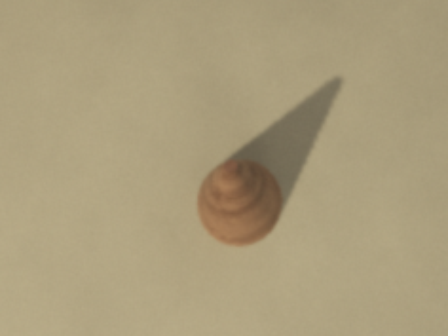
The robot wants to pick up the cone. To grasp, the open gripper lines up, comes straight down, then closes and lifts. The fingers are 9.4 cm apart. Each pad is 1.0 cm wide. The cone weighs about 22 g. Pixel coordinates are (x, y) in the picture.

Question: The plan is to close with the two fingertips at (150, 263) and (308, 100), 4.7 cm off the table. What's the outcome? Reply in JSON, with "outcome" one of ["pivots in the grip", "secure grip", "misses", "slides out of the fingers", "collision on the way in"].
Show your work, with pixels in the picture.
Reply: Way in: clear.
The fingers overlap it by 2.2 cm from their tips.
Width at the pads: 1.6 cm
Once gripped, the pads press on it about 15° from head-on.
Weight: about 22 g
Center of mass: (237, 193), 0.1 cm horizontally from the middle of where it's gripped
The pads can hold that.
Answer: {"outcome": "secure grip"}
